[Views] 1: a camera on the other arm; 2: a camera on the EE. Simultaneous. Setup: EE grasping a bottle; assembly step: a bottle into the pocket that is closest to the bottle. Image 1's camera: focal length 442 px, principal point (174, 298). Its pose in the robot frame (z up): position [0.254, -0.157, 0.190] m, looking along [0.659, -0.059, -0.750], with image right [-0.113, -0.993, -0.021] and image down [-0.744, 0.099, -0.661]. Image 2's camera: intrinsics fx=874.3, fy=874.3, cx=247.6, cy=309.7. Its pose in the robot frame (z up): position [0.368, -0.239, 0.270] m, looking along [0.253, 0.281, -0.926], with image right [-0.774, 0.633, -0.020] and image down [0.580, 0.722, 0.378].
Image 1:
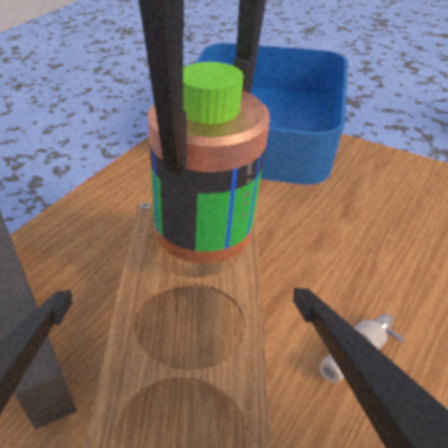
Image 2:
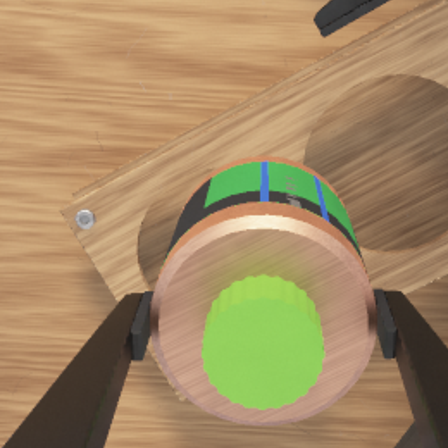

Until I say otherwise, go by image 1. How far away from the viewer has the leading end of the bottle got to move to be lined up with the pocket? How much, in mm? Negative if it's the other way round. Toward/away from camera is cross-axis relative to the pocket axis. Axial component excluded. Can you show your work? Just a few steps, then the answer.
Image 1: leading end at (202, 232), pocket at (195, 243)
Image 2: leading end at (264, 240), pocket at (224, 253)
Let g be the gap along the axis, d the offset away from image 1's camera, and s the offset to the right in image 1
s ≈ 3.4 mm
In image 1 it looks 5.1 mm out along the axis: 0.75 g + 0.66 d - 0.01 s = 5.1
In image 2 it looks 9.7 mm across the axis (right is positive): -0.79 d - 0.61 s = 9.7
Solving: g = 20.0 mm, d = -14.9 mm
So: 14.9
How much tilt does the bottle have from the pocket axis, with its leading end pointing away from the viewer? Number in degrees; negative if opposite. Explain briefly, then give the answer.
If it were straight, the bottle would be seen about 50° from end-on
It's seen about 50° from end-on
Its tail end leans 50 - 50 = 0°
So: 0
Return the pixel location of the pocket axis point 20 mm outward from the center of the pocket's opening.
(196, 212)
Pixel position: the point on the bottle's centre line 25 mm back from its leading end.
(204, 187)
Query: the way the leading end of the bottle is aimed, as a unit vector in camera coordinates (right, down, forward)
[0.01, 0.66, 0.75]
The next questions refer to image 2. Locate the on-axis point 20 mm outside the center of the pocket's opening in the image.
(220, 278)
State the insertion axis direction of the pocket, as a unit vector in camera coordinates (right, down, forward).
[0.02, -0.38, 0.93]
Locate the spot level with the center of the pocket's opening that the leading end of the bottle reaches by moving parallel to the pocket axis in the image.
(264, 218)
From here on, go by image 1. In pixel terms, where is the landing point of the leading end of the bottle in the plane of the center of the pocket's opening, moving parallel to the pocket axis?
(201, 263)
